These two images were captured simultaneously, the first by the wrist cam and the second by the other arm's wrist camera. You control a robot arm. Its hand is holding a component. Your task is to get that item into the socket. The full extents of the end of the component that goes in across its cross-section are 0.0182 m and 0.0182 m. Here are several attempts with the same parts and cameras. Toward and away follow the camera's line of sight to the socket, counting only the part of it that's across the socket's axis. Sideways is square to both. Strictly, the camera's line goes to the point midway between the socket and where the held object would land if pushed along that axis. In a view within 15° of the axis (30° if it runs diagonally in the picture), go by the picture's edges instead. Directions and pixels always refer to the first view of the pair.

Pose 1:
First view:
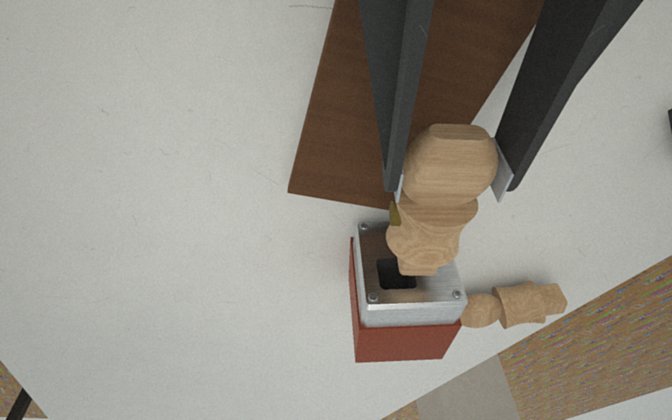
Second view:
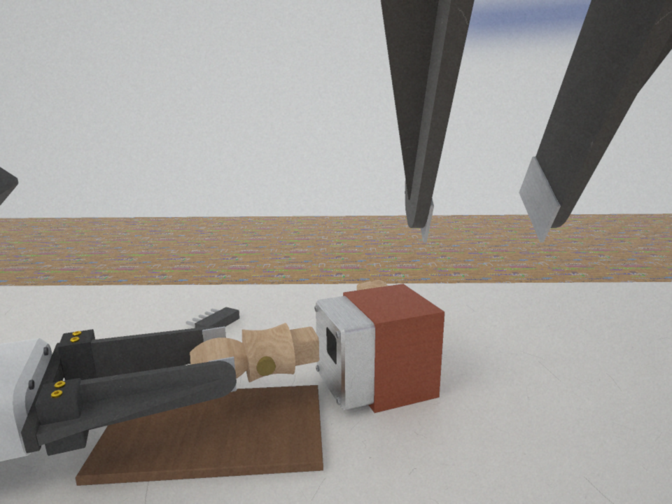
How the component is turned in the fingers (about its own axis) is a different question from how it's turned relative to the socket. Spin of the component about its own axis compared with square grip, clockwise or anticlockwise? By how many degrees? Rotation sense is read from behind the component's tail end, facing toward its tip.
0°

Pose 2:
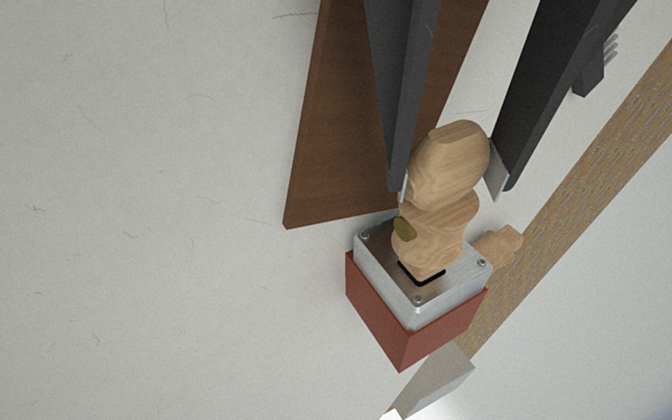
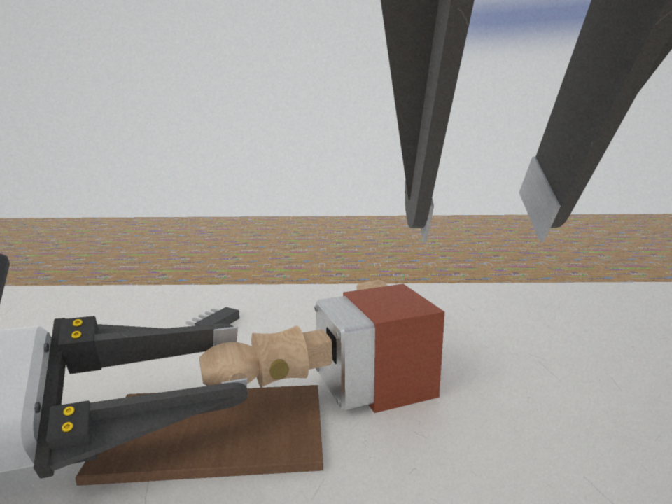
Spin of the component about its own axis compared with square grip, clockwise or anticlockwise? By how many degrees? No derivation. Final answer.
Anticlockwise, 30°
